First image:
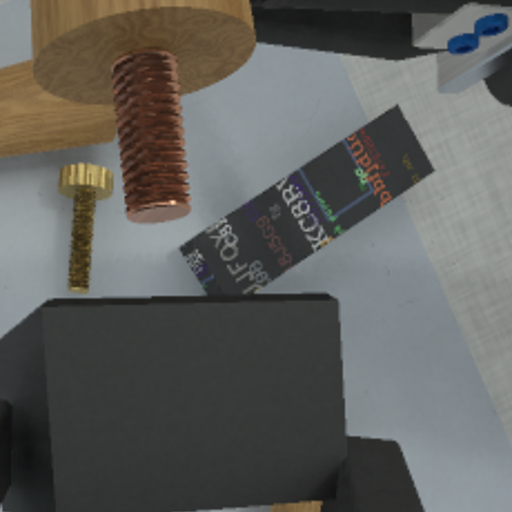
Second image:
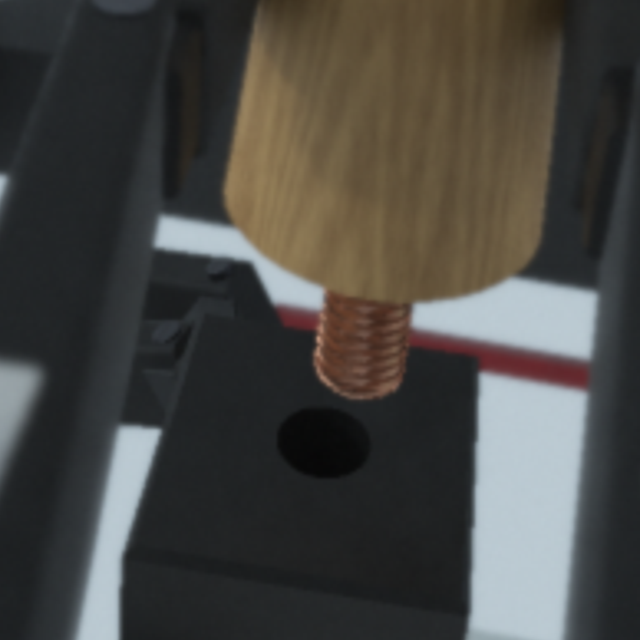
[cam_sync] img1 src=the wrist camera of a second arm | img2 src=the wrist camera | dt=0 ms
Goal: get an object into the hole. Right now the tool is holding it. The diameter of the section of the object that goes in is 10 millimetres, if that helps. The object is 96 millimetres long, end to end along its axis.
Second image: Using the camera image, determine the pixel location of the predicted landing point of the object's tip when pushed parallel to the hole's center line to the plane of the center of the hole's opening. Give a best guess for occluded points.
(345, 472)
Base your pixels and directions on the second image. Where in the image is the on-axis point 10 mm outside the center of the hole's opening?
(331, 376)
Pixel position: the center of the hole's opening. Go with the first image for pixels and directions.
(146, 318)
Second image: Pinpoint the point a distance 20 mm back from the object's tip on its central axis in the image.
(380, 218)
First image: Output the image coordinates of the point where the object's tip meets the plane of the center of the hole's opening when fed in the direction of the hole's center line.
(166, 321)
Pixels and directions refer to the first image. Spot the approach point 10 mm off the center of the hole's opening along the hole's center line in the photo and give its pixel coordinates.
(142, 248)
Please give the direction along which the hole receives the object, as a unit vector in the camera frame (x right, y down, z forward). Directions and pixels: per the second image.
[-0.09, 0.89, 0.45]
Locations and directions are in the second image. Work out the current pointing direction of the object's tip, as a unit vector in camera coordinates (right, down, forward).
[-0.10, 0.90, 0.42]
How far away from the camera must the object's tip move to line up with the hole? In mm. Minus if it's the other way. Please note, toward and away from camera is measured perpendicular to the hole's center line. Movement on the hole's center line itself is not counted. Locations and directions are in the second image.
4.1
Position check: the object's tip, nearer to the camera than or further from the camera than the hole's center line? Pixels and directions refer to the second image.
Nearer
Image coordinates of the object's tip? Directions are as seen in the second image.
(358, 369)
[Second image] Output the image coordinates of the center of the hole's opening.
(323, 441)
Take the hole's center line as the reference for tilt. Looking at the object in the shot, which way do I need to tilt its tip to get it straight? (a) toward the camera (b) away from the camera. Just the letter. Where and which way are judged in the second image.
b
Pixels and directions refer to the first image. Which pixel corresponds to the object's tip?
(159, 215)
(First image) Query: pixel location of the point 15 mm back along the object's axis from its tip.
(148, 111)
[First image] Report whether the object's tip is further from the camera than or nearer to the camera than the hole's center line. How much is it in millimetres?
4.2 mm further
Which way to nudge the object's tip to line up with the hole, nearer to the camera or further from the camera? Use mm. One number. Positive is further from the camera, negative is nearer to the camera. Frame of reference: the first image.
-4.2
